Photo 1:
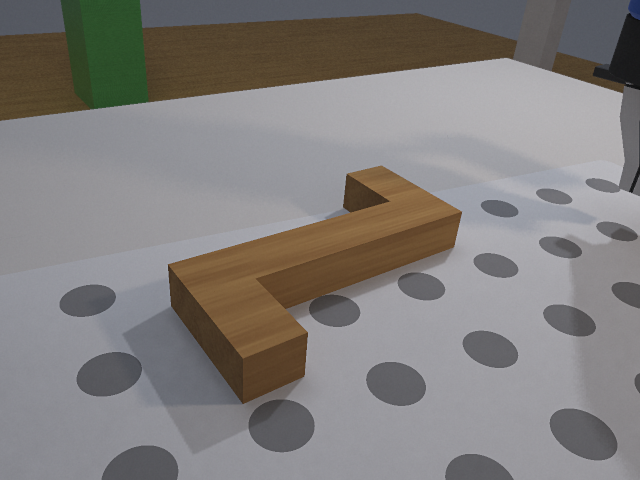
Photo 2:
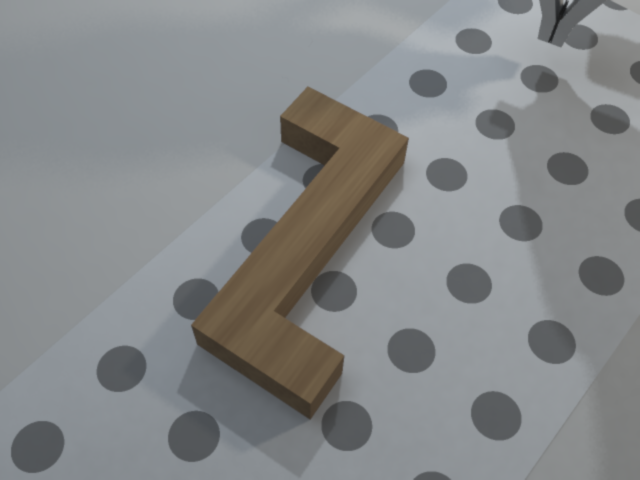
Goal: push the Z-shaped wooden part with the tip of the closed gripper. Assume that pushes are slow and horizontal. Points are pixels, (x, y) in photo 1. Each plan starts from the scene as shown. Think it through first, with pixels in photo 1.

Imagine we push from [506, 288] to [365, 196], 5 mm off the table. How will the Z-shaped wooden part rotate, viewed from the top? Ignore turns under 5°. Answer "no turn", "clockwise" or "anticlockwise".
Center of mass: [329, 254]
Looking along the push, its line passes 65 mm right of the center of mass.
Pushing on the right turns it counterclockwise.
Answer: anticlockwise

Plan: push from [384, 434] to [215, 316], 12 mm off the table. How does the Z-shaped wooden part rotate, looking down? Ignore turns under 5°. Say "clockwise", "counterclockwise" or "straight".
Center of mass: [329, 254]
Looking along the push, its line passes 73 mm left of the center of mass.
Pushing on the left turns it clockwise.
Answer: clockwise

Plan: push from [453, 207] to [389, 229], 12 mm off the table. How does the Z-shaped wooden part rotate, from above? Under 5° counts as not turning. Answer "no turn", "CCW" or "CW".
Center of mass: [329, 254]
Looking along the push, its line passes 3 mm right of the center of mass.
That leaves almost no lever to turn it.
Answer: no turn

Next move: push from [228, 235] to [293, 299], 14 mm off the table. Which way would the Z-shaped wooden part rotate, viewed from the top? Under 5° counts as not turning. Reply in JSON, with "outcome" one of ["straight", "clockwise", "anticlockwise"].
Center of mass: [329, 254]
Looking along the push, its line passes 37 mm right of the center of mass.
Pushing on the right turns it counterclockwise.
Answer: {"outcome": "anticlockwise"}

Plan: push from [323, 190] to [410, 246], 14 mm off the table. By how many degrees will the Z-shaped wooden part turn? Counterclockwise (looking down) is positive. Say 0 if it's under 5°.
Center of mass: [329, 254]
Looking along the push, its line passes 38 mm left of the center of mass.
Pushing on the left turns it clockwise.
Answer: -22

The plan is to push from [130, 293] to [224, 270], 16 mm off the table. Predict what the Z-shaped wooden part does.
Center of mass: [329, 254]
Looking along the push, its line passes 1 mm left of the center of mass.
That leaves almost no lever to turn it.
Answer: It slides along with almost no turn.
